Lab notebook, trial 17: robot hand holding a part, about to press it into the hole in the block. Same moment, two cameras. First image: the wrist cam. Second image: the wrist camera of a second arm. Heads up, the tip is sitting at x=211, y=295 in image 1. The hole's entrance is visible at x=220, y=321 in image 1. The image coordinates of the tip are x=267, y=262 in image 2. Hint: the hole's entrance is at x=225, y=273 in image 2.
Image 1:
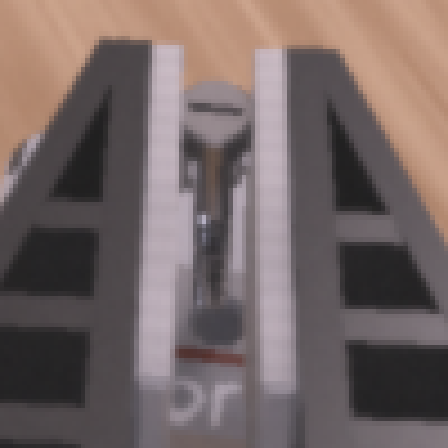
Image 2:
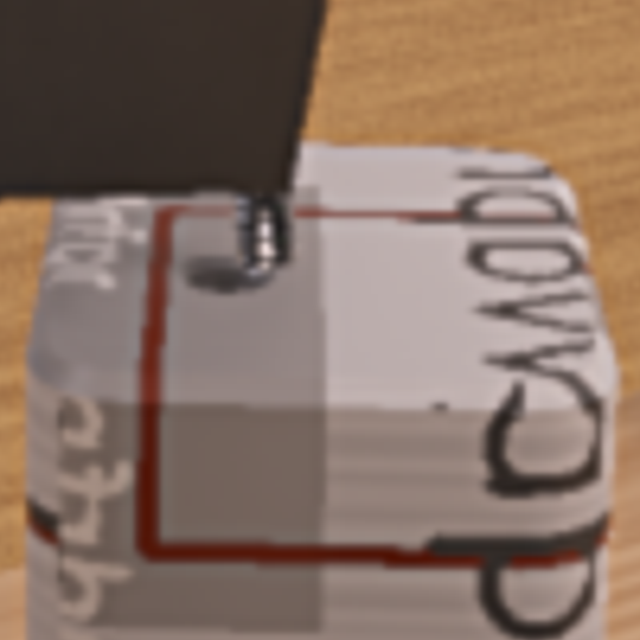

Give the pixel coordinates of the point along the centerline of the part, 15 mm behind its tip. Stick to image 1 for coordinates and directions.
x=214, y=168

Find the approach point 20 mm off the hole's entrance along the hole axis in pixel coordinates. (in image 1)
x=228, y=128

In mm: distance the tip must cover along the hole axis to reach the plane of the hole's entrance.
0 mm

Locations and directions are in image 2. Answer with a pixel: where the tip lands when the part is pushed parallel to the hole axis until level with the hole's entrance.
x=267, y=266

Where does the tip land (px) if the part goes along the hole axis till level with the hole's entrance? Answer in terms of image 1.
x=211, y=297

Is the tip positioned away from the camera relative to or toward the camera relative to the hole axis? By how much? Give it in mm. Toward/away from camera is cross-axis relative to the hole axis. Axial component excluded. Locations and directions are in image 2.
away, 1 mm

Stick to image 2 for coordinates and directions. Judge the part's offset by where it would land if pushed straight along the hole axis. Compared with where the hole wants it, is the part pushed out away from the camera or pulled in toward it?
Pushed out
